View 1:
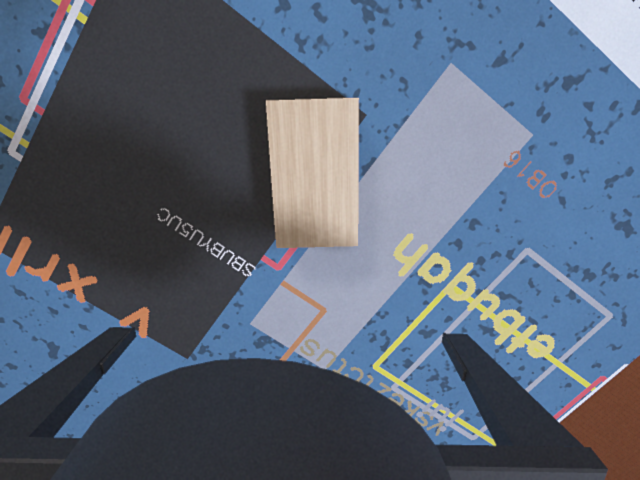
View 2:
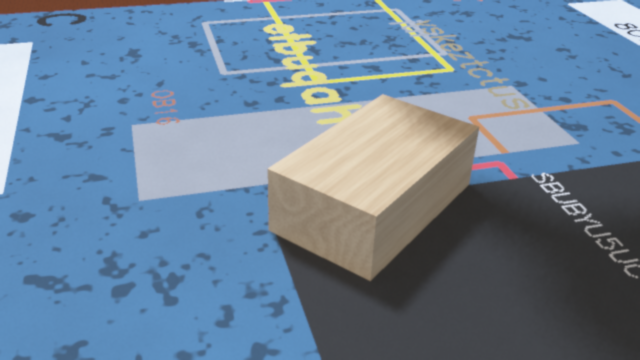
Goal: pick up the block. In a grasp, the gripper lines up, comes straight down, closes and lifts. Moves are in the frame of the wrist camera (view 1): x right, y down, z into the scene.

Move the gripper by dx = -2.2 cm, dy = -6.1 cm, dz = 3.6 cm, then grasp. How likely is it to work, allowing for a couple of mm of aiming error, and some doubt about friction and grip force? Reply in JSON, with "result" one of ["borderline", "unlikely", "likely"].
{"result": "likely"}
